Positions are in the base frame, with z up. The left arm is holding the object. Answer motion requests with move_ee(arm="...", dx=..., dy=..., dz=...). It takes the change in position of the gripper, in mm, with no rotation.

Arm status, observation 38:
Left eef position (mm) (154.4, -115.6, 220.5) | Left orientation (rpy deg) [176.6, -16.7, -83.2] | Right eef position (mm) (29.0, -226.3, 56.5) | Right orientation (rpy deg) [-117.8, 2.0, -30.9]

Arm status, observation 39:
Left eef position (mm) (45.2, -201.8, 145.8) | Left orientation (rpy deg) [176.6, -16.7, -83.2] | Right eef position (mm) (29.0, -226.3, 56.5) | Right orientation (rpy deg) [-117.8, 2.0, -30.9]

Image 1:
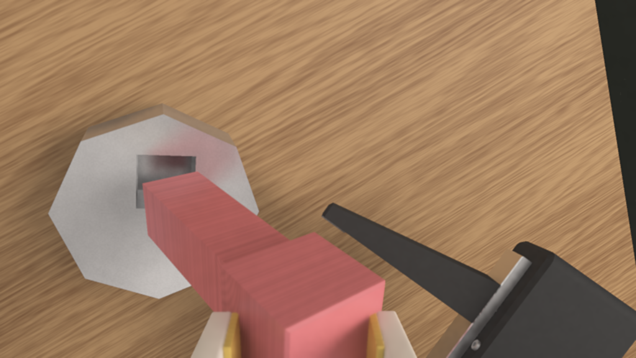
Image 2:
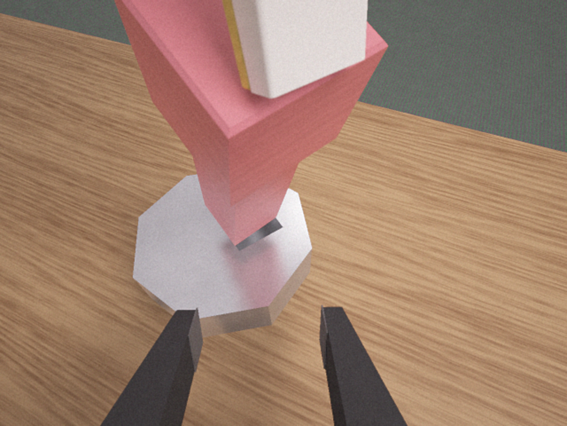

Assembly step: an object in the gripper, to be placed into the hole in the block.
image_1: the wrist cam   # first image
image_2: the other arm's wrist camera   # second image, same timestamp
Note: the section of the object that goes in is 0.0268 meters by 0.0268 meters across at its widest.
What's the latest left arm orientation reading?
[176.6, -16.7, -83.2]

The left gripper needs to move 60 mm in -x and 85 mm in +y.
move_ee(arm="left", dx=-60.0, dy=85.0, dz=0.0)

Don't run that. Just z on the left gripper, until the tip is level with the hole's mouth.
move_ee(arm="left", dx=0.0, dy=0.0, dz=-15.5)
